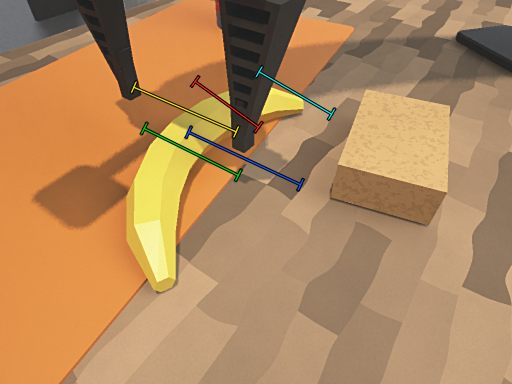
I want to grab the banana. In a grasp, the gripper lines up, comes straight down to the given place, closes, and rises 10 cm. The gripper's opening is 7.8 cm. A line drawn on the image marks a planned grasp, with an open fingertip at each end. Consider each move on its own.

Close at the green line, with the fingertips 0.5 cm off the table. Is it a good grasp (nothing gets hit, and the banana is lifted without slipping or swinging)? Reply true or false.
true

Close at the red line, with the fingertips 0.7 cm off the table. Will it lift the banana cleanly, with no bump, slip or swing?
Yes
